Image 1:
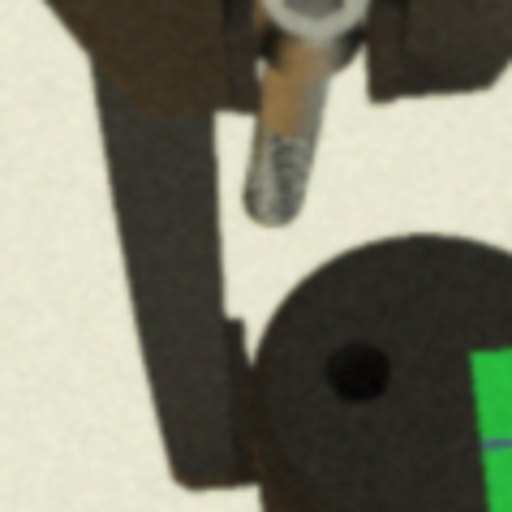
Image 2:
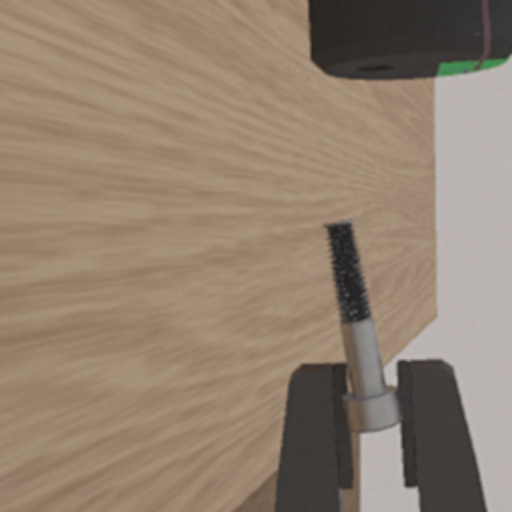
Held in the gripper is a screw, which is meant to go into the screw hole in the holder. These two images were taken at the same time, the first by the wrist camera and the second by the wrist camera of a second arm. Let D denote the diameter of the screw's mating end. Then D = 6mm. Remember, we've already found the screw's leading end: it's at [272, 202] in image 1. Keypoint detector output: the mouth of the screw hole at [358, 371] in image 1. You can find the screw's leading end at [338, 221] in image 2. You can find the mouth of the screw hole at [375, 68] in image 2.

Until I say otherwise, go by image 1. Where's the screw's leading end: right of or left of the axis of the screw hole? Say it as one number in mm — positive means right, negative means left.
-7.9
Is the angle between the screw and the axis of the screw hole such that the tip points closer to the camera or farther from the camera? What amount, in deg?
closer, 1 deg
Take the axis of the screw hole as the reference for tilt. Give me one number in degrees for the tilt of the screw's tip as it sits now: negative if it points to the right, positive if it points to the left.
+8°
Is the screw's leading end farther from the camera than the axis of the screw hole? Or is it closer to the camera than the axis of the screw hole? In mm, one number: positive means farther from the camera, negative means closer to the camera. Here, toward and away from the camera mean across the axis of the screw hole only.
5.8
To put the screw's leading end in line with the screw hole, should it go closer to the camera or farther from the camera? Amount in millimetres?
closer, 5.8 mm
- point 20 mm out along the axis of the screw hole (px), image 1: [359, 286]
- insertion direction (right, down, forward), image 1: [0.09, 0.45, 0.89]
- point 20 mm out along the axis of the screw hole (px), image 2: [381, 180]
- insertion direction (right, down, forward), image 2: [-0.05, -0.99, 0.15]
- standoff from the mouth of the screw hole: 26.4 mm
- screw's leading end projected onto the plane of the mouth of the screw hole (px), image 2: [330, 66]
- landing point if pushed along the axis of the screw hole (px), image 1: [281, 323]
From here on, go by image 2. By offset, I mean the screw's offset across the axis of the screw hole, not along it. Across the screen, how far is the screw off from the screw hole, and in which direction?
7.9 mm to the left
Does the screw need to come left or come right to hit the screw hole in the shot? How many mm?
Right, 7.9 mm
